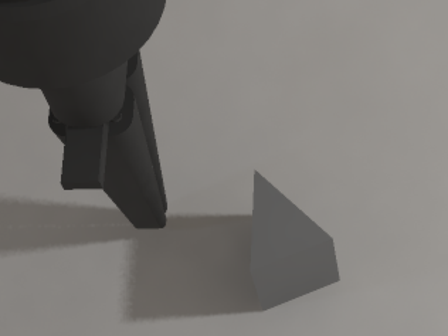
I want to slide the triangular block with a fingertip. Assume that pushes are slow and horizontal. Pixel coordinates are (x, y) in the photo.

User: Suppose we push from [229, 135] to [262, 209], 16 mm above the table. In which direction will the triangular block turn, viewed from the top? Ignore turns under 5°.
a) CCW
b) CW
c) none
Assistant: c
